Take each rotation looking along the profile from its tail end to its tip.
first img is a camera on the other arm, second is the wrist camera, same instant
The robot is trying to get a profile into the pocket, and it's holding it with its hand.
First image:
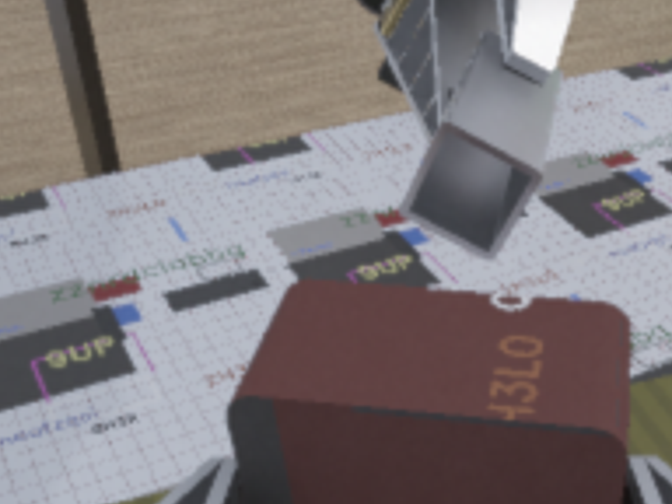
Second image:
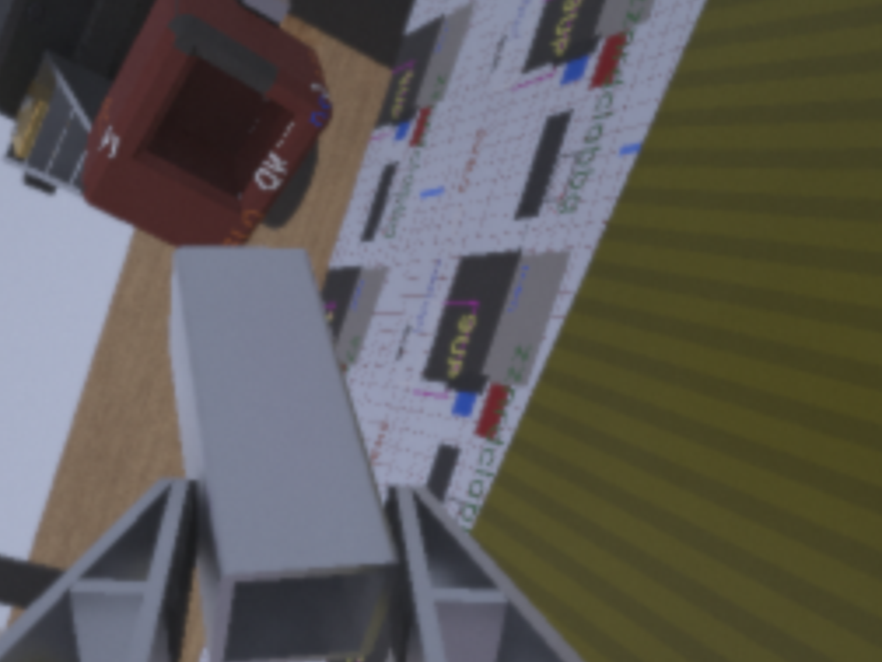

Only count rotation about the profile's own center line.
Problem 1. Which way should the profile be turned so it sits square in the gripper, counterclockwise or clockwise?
counterclockwise
